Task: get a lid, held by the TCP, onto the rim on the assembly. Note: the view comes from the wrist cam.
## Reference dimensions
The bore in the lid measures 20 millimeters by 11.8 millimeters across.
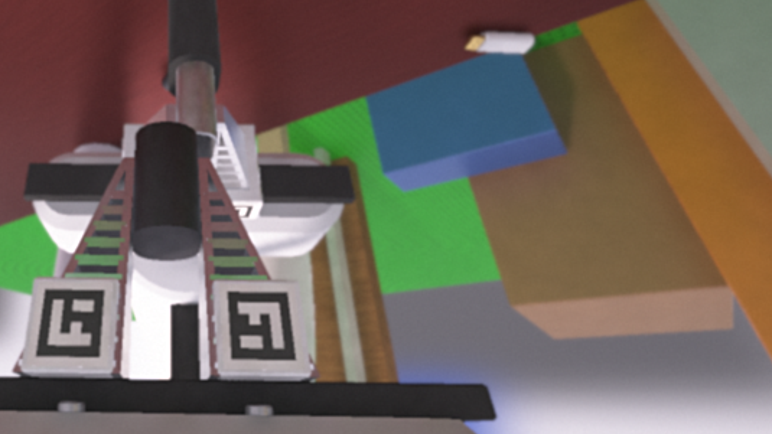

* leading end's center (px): (166, 145)
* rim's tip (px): (196, 149)
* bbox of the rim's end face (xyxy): [176, 132, 217, 165]
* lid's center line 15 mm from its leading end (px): (166, 197)
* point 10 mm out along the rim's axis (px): (197, 182)
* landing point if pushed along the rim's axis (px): (166, 139)
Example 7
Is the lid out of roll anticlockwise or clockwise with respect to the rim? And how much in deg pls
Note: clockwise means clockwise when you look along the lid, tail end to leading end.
0 degrees
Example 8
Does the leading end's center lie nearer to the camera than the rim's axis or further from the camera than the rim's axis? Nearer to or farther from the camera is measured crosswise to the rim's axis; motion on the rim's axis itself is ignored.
nearer
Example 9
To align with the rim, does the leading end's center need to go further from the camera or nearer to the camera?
further
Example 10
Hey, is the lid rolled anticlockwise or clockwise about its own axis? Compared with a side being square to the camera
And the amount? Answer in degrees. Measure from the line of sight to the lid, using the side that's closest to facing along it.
0 degrees
